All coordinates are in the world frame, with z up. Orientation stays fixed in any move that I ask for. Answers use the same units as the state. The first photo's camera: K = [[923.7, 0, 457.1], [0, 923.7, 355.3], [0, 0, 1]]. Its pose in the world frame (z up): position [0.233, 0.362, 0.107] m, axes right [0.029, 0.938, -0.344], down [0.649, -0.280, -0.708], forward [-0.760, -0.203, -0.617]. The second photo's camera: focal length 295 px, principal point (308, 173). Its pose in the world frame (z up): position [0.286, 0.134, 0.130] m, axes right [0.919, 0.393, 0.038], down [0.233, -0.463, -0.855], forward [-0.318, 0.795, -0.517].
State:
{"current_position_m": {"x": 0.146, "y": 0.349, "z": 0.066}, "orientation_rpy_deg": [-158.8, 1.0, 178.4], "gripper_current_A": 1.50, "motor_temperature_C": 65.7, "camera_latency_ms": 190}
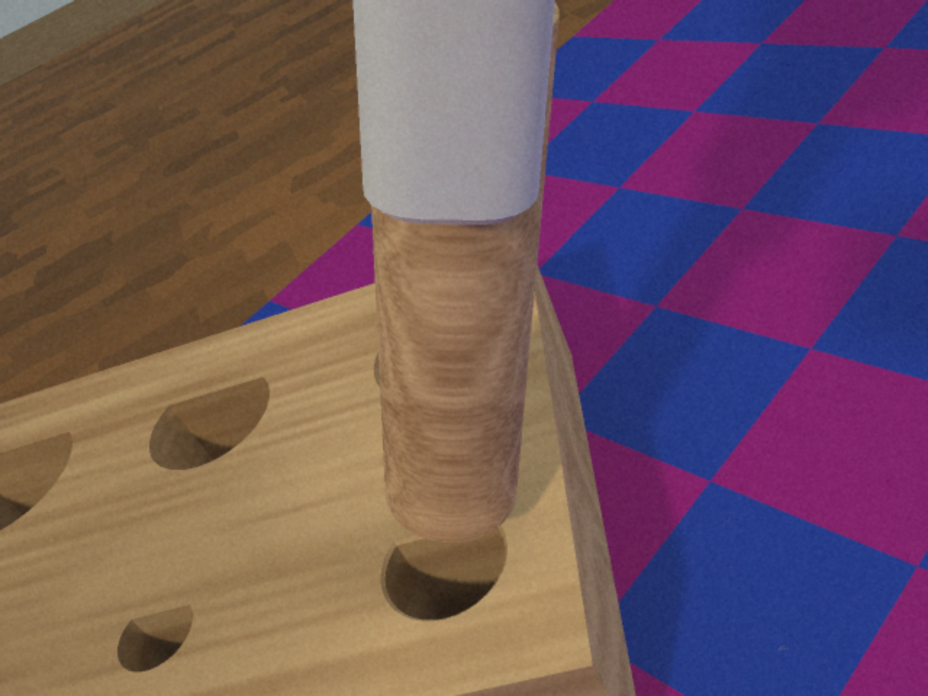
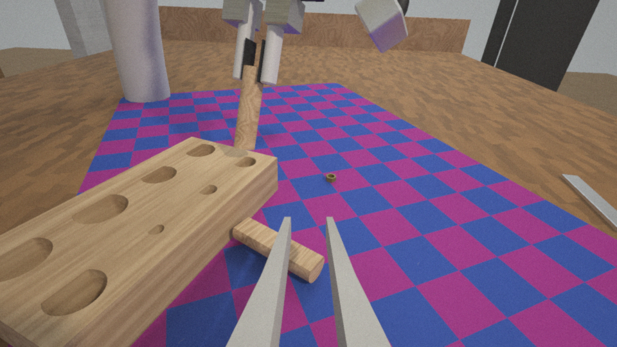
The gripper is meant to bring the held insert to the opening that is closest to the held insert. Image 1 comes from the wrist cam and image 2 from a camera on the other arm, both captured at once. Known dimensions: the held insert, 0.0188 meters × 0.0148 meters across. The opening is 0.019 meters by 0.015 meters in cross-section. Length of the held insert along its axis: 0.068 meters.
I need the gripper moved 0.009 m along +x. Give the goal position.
{"x": 0.155, "y": 0.349, "z": 0.066}
